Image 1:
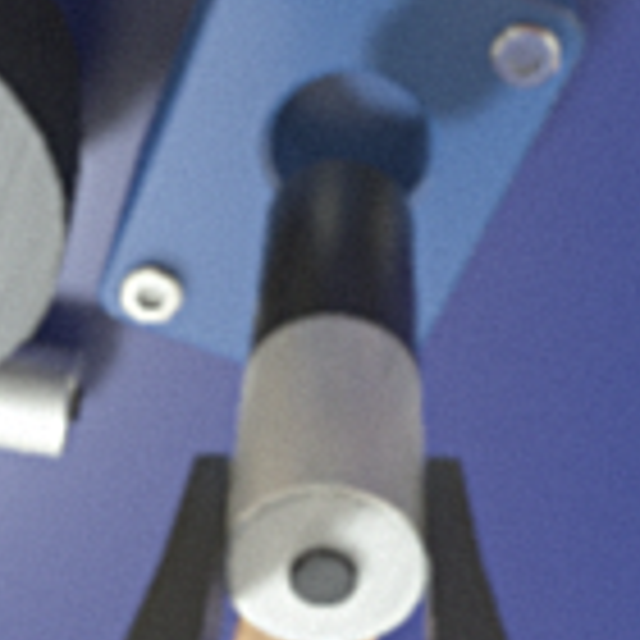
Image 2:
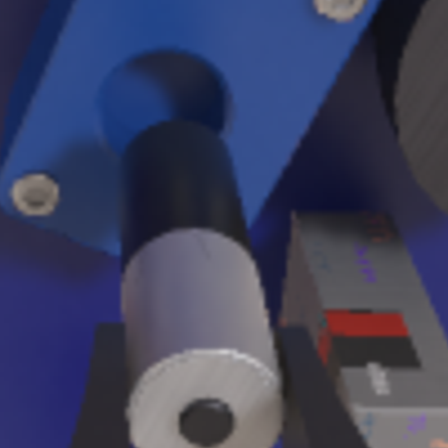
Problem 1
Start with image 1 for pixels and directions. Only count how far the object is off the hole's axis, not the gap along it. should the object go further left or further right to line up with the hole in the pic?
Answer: further right

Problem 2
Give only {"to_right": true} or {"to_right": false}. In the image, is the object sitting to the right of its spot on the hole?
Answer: {"to_right": false}
